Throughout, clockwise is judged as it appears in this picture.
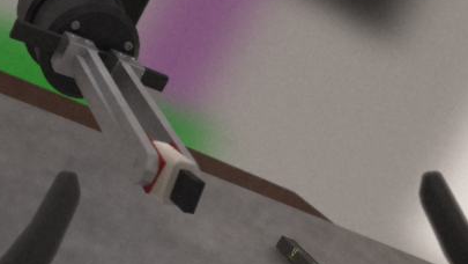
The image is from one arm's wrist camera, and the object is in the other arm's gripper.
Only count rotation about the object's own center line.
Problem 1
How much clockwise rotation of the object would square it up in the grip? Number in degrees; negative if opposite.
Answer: 3
